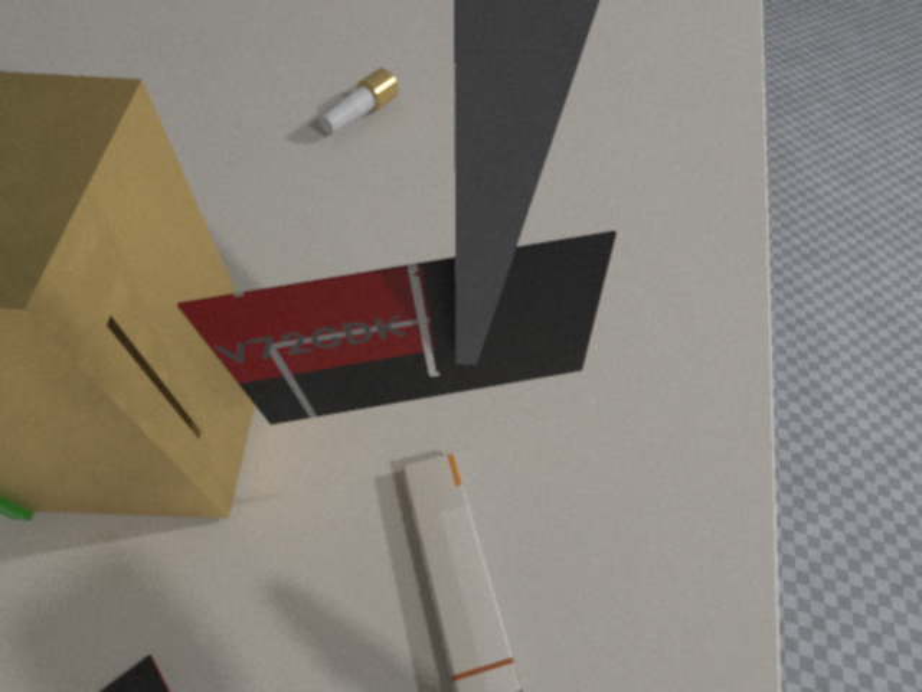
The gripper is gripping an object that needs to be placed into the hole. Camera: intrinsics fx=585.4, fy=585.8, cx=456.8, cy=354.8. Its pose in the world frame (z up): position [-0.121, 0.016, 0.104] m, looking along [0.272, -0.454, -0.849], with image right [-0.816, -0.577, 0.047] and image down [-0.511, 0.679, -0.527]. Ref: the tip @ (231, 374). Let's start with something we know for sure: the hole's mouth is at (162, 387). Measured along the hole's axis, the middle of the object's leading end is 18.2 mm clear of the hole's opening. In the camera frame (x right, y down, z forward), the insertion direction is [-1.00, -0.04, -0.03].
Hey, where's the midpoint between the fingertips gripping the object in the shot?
(466, 347)
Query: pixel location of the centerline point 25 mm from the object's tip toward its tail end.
(339, 355)
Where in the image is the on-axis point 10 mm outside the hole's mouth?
(204, 389)
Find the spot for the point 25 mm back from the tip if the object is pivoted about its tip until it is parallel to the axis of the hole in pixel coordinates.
(340, 378)
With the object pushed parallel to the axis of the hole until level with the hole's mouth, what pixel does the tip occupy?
(151, 371)
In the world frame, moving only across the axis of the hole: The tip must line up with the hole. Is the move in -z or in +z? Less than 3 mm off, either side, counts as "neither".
-z
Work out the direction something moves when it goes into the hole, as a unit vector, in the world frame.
[0.83, 0.56, 0.00]
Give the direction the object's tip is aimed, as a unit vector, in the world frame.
[0.71, 0.70, -0.10]
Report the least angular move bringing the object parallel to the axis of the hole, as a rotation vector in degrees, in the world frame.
[3, -5, -11]
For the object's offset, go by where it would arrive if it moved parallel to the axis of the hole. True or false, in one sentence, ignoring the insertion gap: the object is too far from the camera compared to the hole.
False, it is not too far from the camera.
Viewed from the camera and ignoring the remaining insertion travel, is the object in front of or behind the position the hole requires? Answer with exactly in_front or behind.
in_front
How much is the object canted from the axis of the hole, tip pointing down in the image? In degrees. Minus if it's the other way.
+12
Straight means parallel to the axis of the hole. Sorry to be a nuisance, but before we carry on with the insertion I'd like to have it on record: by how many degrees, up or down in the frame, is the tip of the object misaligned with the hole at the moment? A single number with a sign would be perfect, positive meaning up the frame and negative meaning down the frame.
-12°
